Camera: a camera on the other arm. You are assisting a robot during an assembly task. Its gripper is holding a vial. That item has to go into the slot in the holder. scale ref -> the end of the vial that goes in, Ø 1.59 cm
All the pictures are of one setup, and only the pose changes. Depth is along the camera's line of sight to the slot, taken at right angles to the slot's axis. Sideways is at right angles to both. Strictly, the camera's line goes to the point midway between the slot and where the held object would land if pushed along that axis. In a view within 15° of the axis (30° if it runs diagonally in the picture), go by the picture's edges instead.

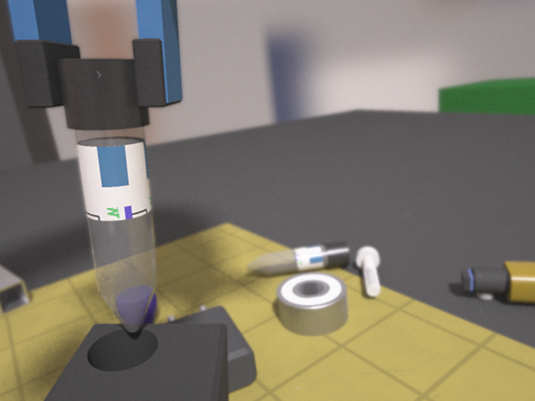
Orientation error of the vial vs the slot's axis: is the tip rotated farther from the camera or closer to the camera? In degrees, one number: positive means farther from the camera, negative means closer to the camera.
0
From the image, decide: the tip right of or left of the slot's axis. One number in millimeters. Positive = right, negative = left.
3.2
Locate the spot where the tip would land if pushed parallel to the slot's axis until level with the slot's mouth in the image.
(133, 331)

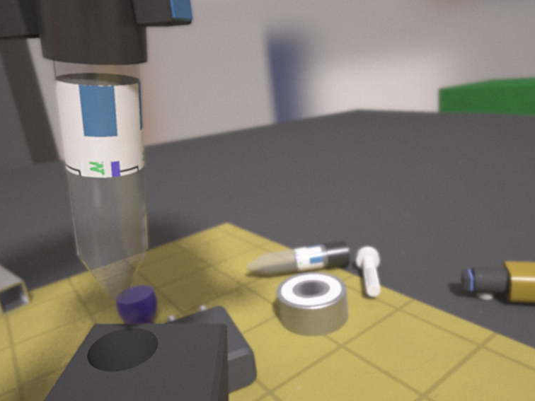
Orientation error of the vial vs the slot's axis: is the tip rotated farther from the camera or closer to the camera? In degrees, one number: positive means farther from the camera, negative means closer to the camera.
8
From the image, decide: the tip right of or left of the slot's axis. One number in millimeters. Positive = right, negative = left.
0.1
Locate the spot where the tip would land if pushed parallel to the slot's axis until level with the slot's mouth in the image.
(124, 350)
